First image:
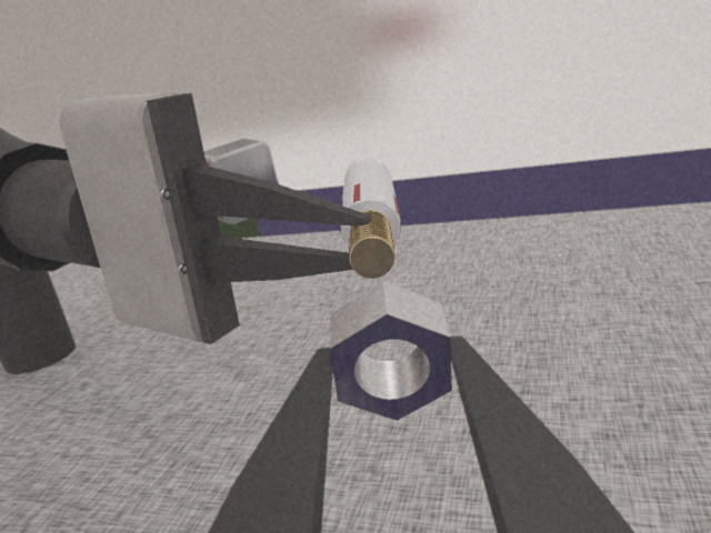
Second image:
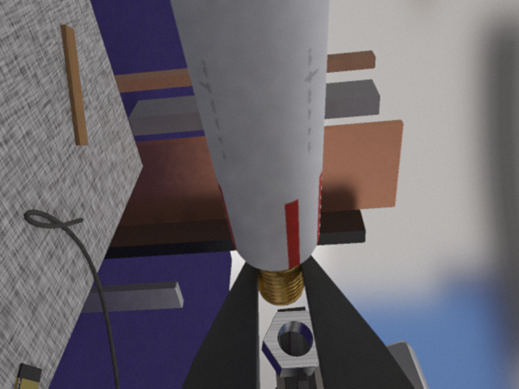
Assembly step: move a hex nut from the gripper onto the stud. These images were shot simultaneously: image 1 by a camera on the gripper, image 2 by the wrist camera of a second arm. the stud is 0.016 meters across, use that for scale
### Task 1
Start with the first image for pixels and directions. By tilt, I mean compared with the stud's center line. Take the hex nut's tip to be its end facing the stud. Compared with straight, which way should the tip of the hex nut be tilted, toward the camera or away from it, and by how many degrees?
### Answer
Away from the camera, 8°

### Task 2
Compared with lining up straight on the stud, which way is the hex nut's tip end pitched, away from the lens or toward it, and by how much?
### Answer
Toward the lens, 8°

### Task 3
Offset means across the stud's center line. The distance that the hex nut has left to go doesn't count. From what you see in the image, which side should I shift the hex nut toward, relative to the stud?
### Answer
The left

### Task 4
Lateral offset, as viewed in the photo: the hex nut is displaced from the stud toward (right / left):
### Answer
Right

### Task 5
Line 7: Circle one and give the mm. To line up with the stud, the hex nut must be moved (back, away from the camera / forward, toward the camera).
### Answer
Back, away from the camera, 4.0 mm

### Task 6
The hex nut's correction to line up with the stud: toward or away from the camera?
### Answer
Away

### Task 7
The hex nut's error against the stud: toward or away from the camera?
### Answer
Toward
